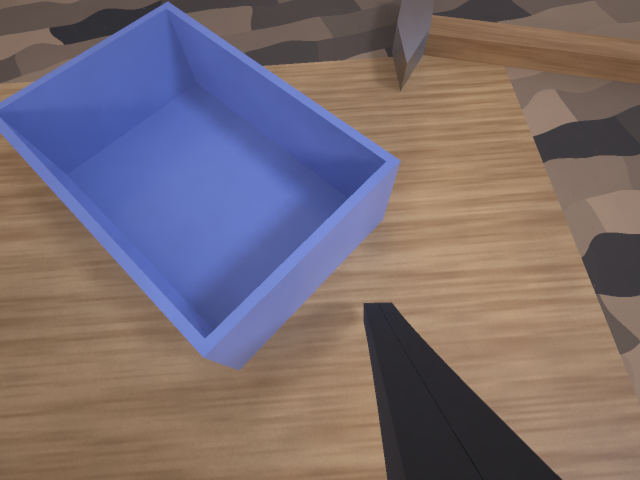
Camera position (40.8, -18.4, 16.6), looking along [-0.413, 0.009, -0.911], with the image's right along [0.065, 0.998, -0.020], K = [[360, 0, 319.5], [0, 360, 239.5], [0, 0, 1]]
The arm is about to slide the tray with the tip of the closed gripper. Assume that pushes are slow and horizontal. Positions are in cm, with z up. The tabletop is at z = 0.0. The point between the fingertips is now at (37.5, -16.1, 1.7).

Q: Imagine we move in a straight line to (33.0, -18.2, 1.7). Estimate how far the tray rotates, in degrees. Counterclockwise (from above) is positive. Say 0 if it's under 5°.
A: 8

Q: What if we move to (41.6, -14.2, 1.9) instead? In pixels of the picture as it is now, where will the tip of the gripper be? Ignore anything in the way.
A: (446, 416)
